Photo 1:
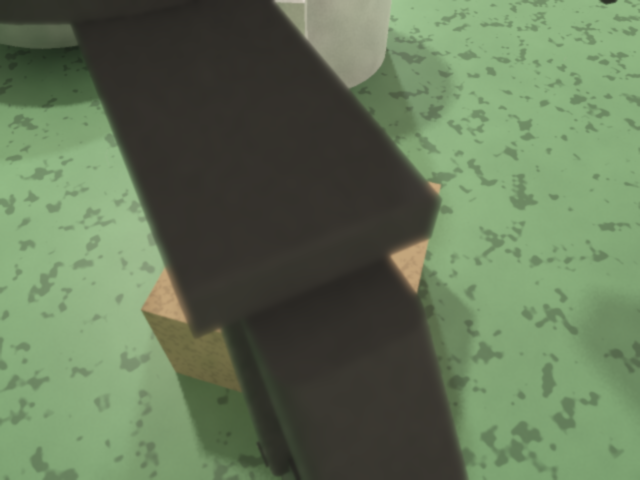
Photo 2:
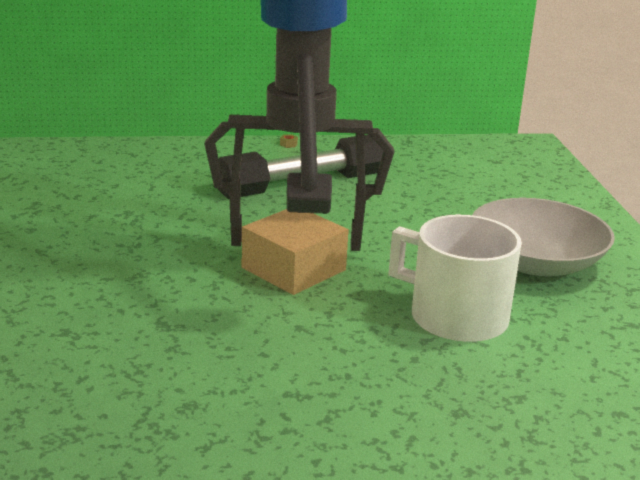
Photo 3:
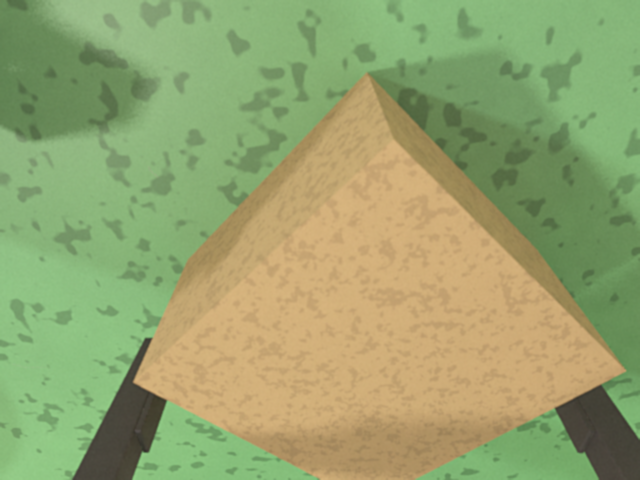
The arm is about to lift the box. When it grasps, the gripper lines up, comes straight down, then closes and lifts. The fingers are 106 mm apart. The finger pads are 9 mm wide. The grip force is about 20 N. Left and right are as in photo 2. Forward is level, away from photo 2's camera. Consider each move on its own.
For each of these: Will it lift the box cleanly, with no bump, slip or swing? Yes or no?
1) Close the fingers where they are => No
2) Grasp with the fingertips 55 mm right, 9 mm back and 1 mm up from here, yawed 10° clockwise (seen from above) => No
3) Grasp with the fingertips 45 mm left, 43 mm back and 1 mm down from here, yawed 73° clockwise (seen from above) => No
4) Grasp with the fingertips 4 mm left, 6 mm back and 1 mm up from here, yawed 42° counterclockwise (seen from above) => Yes
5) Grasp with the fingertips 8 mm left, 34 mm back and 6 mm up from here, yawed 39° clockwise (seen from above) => Yes
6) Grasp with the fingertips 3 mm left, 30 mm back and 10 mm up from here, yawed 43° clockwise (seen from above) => Yes
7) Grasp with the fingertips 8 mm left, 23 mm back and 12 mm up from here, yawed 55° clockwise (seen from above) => Yes
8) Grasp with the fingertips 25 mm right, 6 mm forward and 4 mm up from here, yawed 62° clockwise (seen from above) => No
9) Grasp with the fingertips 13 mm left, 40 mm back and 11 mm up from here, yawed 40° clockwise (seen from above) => Yes
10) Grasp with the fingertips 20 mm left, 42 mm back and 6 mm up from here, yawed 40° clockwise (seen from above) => Yes
